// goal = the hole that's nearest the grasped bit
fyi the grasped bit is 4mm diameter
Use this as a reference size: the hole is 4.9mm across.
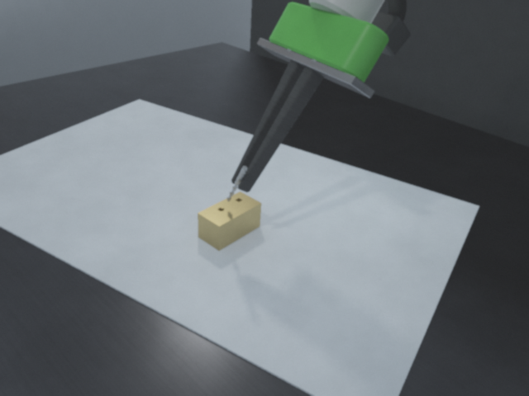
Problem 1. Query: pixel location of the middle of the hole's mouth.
(221, 209)
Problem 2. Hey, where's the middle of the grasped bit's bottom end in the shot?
(228, 199)
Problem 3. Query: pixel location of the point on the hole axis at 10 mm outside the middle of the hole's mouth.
(221, 199)
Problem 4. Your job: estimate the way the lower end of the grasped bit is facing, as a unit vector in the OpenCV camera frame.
[-0.29, 0.43, 0.85]
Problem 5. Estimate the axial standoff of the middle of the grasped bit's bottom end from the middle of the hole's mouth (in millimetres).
7.7
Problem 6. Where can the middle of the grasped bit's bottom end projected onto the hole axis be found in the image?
(221, 201)
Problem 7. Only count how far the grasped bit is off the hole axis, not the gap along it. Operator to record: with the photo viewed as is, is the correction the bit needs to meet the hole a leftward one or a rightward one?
Leftward
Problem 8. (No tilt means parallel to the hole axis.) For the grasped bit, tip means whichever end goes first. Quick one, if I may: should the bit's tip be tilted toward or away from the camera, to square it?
Toward
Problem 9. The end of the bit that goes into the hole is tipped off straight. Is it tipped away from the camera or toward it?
away
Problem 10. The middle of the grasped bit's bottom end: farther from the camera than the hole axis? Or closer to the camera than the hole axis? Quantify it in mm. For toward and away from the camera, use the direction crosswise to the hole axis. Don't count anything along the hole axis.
3.0 mm farther
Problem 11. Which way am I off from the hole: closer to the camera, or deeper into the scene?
Deeper into the scene.
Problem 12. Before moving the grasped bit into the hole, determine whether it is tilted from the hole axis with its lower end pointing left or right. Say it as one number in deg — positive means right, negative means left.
-12.5
